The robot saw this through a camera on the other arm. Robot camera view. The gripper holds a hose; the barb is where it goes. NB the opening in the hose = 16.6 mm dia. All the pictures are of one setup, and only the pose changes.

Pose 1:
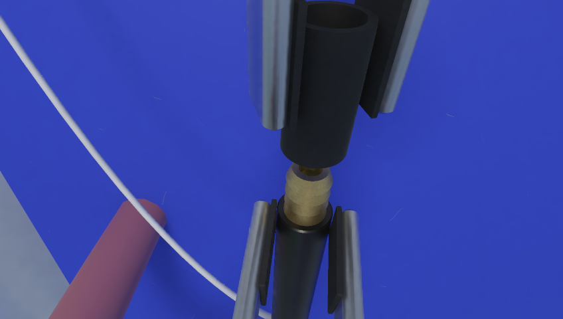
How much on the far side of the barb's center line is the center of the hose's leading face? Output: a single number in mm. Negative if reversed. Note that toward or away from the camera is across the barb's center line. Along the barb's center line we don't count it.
0.0

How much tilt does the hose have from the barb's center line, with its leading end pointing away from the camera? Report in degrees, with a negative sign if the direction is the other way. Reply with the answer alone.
0

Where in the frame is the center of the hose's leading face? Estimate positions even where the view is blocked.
(313, 145)

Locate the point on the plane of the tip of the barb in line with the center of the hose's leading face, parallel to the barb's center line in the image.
(310, 167)

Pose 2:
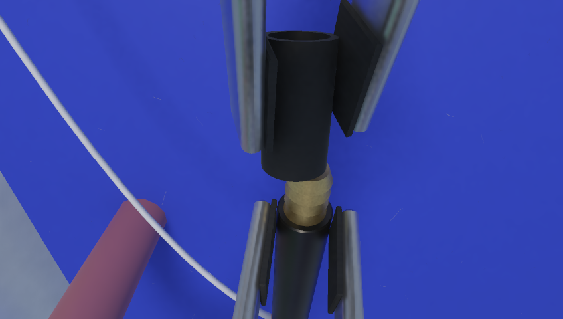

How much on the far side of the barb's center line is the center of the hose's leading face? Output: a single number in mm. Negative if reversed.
-2.4

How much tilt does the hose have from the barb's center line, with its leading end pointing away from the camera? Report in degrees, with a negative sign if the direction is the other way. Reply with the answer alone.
-14

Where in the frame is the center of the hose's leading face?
(293, 164)

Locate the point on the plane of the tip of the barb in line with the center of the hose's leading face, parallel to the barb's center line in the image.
(293, 170)

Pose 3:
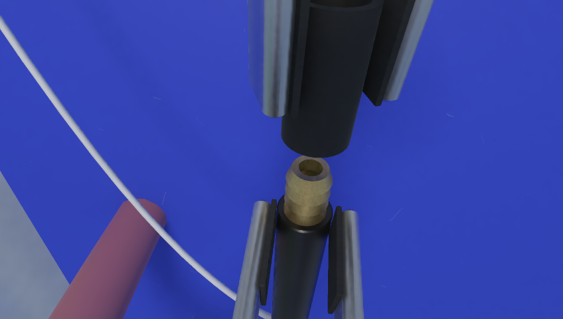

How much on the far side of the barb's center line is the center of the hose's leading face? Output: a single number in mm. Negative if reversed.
-0.1

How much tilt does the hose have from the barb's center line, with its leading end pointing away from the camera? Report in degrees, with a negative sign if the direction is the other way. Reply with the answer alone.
0

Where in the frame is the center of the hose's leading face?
(315, 135)

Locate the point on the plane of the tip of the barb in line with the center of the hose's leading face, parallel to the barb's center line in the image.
(310, 167)

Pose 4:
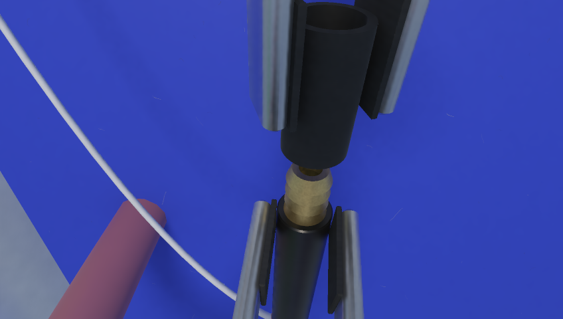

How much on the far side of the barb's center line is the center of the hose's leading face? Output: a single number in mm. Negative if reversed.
0.0

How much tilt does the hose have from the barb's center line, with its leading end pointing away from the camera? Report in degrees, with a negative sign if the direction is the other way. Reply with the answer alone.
0

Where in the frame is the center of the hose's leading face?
(313, 146)

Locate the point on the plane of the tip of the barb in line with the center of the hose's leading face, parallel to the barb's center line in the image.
(310, 167)

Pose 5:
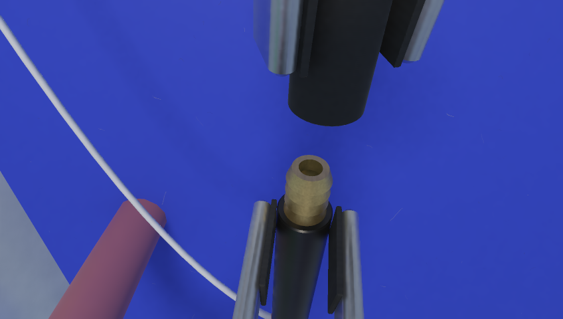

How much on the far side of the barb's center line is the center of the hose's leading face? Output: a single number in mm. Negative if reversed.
-1.1

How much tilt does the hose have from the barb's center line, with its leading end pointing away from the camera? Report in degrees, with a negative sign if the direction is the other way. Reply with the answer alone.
0

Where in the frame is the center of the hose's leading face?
(325, 104)

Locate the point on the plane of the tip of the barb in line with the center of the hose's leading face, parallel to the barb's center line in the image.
(315, 170)

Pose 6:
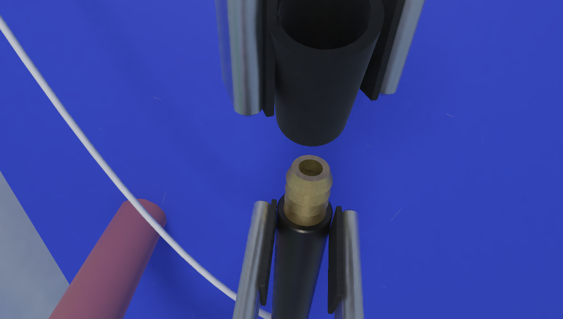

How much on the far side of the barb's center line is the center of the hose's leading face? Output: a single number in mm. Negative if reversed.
+1.6

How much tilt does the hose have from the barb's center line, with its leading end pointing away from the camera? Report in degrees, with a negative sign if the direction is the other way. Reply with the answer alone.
+28

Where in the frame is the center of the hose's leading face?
(311, 113)

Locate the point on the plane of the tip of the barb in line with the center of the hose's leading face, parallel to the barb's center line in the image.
(305, 163)

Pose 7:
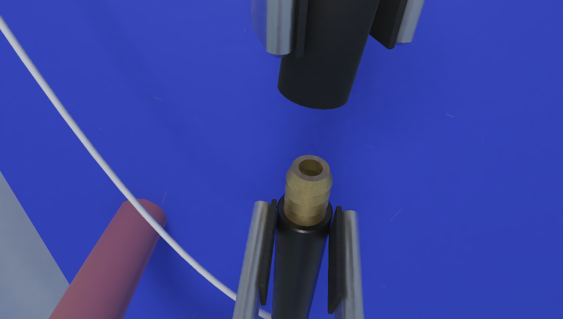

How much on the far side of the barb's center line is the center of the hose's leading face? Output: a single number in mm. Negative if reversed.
+5.2

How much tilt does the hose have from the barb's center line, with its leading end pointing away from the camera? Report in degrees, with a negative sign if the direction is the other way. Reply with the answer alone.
-3

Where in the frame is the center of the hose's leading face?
(312, 90)

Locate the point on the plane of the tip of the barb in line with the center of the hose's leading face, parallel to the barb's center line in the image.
(304, 156)

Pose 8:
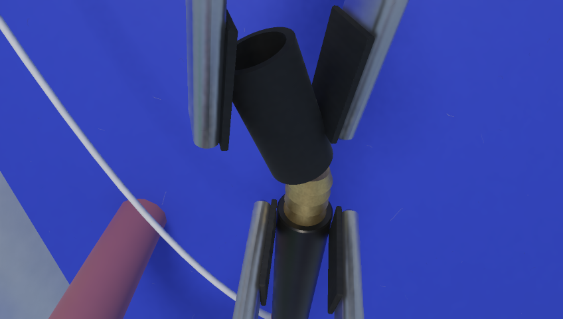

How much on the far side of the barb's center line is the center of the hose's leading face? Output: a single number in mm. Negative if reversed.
-1.3

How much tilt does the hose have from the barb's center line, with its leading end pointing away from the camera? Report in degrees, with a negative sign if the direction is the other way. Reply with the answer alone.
+5

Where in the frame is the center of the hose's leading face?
(301, 159)

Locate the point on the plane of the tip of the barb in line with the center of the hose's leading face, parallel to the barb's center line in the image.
(300, 169)
